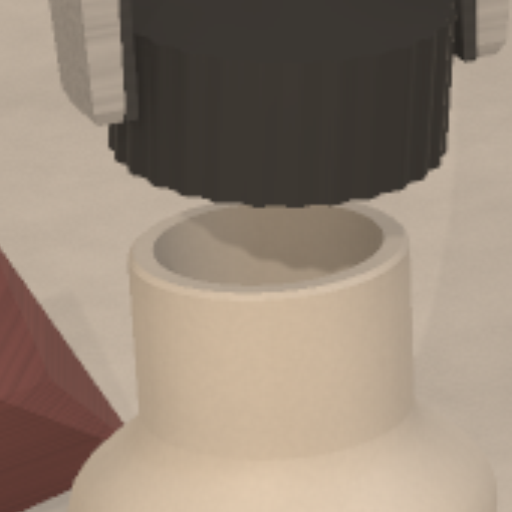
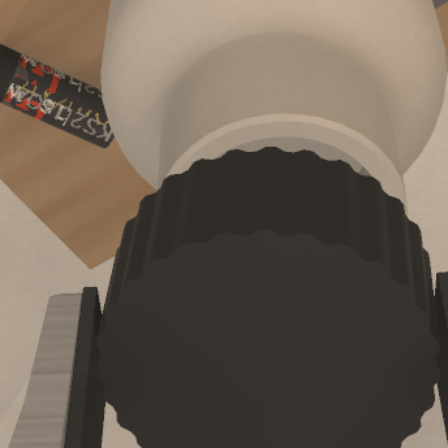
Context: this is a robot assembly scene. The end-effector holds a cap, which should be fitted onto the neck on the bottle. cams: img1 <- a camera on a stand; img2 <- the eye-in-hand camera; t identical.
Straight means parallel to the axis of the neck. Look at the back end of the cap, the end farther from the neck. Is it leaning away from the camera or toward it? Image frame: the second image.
Toward it
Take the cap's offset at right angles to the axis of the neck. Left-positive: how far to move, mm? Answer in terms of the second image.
-1 mm
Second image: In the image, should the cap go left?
No
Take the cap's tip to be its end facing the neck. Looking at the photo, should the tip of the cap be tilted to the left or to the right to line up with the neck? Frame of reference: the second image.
To the left.
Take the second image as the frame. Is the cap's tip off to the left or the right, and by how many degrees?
The right, 3°
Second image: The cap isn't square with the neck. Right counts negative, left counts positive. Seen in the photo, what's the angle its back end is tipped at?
3°
